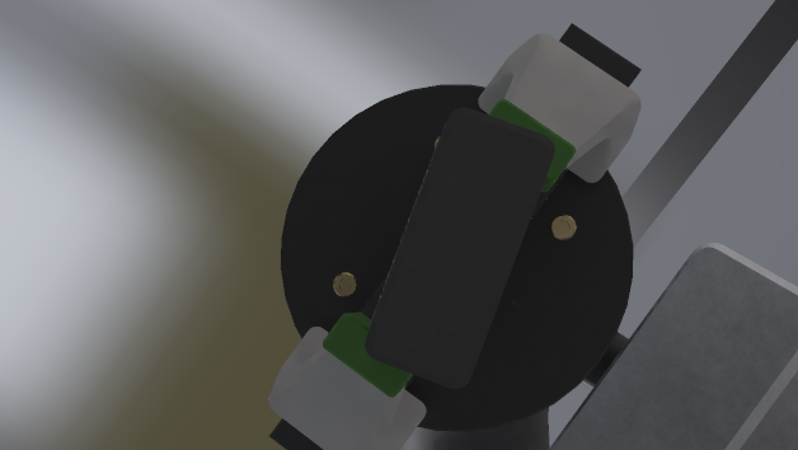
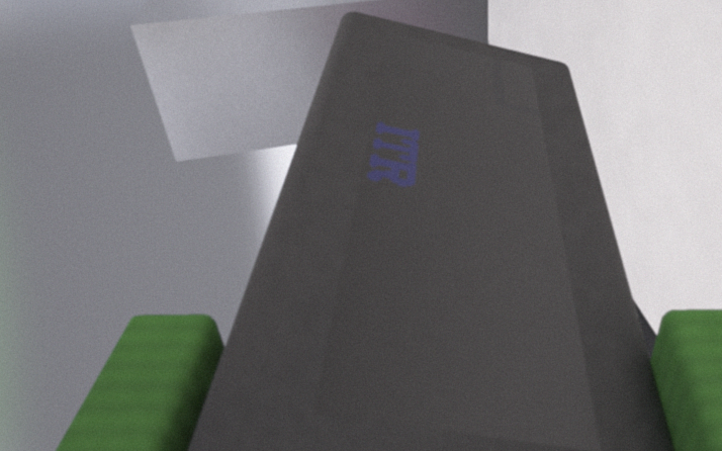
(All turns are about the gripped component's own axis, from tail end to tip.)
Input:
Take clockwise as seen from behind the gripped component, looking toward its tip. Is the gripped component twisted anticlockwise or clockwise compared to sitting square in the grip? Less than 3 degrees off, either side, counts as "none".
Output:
clockwise
